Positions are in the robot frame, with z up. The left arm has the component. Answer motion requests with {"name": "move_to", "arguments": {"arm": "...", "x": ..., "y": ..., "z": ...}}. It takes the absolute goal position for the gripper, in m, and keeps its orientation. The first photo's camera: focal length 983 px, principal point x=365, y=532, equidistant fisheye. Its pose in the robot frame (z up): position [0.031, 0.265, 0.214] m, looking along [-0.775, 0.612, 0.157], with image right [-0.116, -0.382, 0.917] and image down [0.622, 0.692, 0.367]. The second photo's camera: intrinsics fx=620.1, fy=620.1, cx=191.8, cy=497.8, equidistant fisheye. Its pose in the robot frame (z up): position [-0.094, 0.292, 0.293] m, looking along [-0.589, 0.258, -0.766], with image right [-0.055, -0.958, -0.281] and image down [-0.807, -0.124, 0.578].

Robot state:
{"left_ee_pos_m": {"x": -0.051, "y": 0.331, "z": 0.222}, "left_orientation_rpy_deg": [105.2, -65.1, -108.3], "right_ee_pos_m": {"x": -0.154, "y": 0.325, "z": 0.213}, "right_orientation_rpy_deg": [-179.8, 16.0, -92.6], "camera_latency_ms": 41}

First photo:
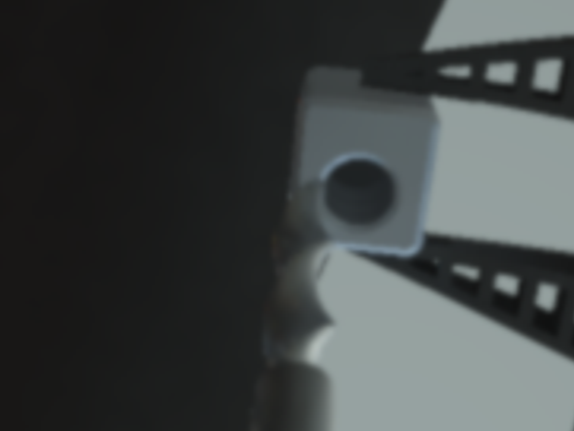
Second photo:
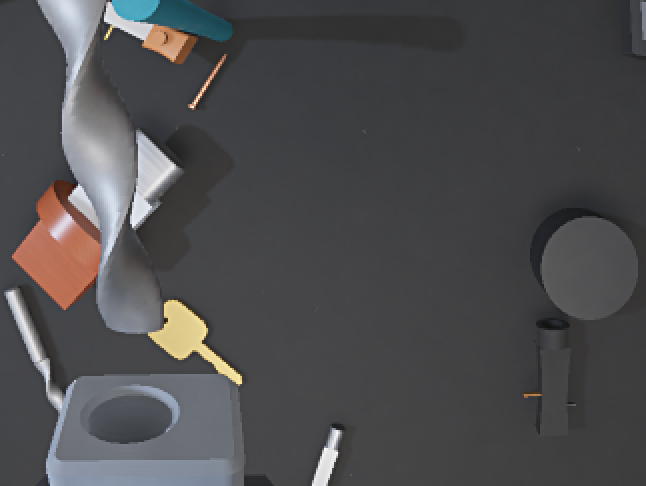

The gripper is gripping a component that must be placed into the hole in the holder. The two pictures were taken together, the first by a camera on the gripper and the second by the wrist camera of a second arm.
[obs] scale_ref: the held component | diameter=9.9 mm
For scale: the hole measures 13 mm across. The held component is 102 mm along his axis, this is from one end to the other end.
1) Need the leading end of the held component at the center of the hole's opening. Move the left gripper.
{"name": "move_to", "arguments": {"arm": "left", "x": -0.062, "y": 0.330, "z": 0.230}}
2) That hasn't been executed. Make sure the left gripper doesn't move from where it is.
{"name": "move_to", "arguments": {"arm": "left", "x": -0.051, "y": 0.331, "z": 0.222}}
